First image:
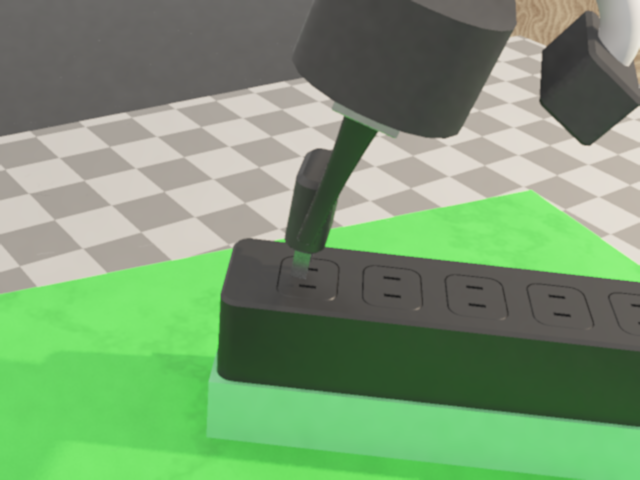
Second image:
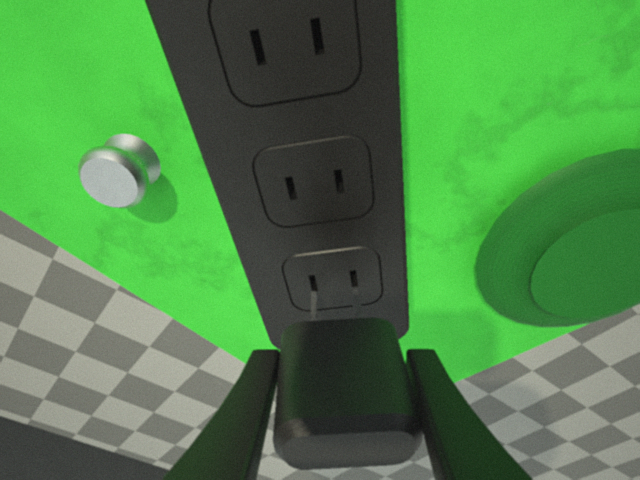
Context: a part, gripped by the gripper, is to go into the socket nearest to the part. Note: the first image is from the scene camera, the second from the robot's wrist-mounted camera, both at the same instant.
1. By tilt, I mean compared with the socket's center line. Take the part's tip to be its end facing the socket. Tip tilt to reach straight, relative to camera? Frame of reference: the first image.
3° toward the camera.
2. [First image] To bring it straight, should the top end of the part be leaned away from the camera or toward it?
Lean it 3 degrees away from the camera.
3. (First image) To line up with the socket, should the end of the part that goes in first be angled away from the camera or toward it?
toward
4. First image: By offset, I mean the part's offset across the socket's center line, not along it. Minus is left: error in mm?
-3 mm
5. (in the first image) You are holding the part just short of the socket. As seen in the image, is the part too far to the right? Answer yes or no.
No
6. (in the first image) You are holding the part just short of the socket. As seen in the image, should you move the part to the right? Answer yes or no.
Yes
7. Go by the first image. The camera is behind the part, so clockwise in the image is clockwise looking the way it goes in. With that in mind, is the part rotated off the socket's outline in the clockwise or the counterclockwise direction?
It's rotated off in the clockwise direction.
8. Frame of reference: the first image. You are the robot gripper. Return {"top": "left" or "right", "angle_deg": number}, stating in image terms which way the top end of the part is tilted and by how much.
{"top": "right", "angle_deg": 5}
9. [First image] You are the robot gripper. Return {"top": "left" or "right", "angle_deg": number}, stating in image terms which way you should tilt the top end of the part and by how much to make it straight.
{"top": "left", "angle_deg": 5}
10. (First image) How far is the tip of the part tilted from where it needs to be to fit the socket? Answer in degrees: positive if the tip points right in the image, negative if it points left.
-5°
